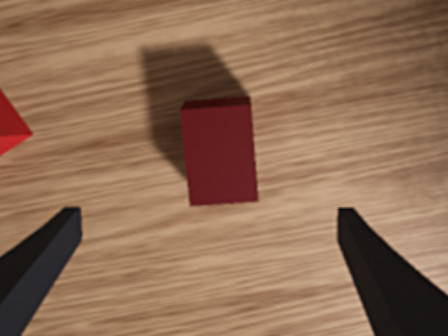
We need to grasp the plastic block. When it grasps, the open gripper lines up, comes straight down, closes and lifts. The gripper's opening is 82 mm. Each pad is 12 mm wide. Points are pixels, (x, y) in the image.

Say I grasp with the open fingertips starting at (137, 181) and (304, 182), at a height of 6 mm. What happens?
It's held firmly, and lifts cleanly.
